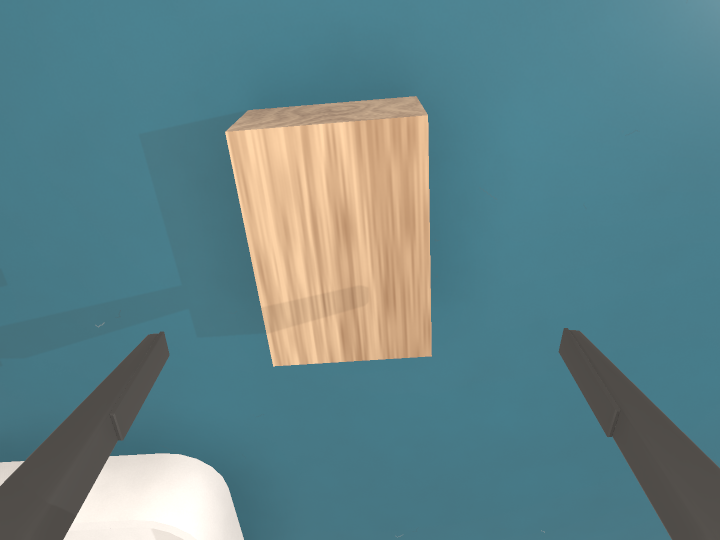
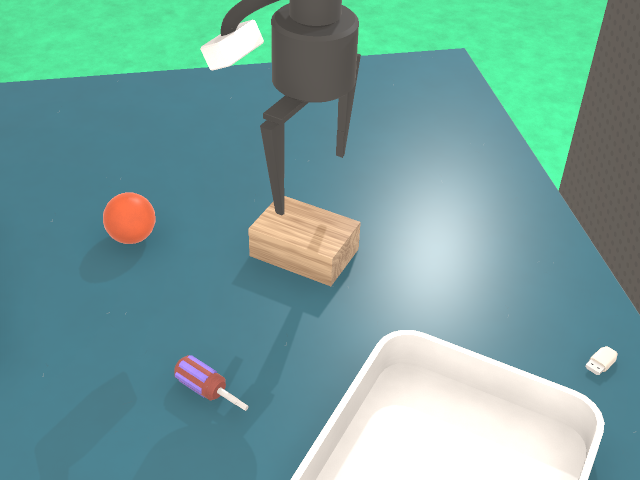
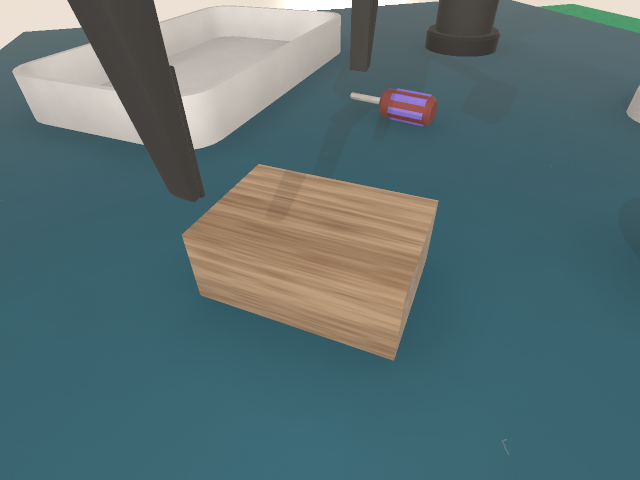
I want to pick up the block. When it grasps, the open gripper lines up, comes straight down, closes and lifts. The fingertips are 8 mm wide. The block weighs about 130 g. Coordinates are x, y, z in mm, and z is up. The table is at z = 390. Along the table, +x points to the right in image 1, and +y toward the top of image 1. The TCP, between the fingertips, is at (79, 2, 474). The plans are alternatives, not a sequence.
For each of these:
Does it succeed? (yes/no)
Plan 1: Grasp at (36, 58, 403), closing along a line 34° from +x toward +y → no
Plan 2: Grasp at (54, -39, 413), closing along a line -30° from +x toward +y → no
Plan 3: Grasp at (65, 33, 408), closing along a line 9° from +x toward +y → yes
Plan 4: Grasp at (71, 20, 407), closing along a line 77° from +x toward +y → no
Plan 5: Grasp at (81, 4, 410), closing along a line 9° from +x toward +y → yes
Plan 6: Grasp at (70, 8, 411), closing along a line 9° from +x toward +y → yes
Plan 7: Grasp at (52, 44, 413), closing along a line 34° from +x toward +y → no
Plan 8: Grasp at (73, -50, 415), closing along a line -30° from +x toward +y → no
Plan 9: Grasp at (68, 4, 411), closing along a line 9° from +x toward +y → yes
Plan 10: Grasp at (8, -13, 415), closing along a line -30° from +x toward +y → no
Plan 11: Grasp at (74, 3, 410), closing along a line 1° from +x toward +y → yes
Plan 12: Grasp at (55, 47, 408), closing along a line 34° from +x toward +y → no
